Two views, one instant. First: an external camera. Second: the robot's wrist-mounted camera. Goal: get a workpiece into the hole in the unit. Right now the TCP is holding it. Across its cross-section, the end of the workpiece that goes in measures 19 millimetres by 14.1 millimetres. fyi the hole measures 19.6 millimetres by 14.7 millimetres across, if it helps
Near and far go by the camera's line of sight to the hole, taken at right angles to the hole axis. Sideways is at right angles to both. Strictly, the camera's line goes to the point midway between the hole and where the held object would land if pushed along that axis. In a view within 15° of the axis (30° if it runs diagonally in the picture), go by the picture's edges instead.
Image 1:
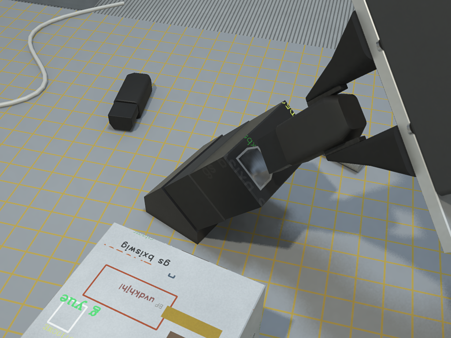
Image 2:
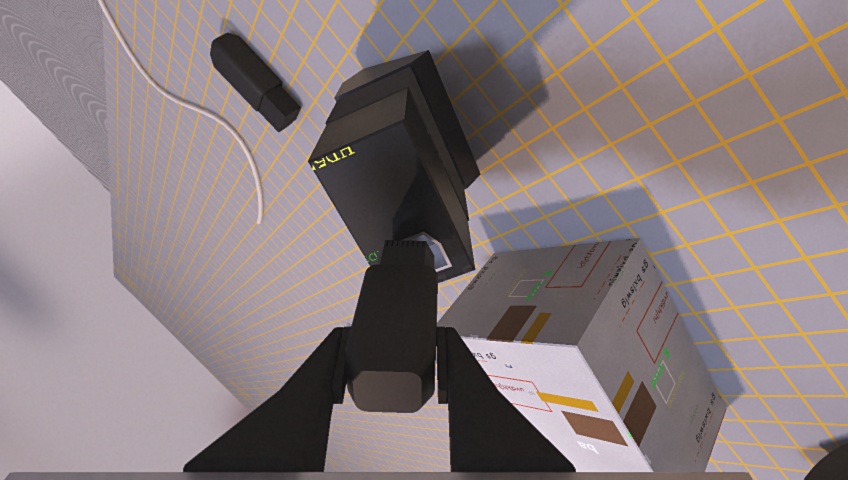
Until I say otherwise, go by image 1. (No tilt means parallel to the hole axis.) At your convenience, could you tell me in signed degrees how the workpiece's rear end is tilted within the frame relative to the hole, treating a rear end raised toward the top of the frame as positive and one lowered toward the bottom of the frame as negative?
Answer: +2.3°
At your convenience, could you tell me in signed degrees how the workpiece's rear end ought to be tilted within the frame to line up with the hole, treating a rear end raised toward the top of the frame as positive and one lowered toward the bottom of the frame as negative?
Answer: -2.3°
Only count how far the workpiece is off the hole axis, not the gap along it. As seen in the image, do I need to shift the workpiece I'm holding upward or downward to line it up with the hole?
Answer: downward
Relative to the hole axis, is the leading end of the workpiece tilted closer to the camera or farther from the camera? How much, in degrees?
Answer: closer, 1.4°
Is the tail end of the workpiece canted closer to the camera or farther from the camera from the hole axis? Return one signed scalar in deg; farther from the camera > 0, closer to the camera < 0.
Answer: +1.4
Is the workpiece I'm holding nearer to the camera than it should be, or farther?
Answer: It's farther than it should be.
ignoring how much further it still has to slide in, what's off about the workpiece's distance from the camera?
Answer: it's too far
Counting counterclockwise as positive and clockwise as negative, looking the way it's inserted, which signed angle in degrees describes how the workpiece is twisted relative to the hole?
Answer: -23.9°
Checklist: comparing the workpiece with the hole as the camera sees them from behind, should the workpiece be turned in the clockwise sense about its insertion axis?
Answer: No
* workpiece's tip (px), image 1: [272, 154]
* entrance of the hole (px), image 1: [257, 165]
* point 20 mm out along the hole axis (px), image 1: [279, 155]
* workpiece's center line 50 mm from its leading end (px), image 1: [337, 119]
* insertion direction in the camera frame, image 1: [-0.53, 0.26, 0.81]
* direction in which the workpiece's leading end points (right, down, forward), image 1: [-0.53, 0.30, 0.79]
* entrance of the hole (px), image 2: [414, 258]
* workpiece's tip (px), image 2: [406, 258]
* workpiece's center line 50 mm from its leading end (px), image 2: [391, 364]
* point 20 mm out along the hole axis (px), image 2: [413, 292]
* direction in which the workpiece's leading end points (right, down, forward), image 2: [0.04, -0.49, 0.87]
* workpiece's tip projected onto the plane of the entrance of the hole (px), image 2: [406, 245]
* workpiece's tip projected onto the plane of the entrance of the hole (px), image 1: [263, 159]
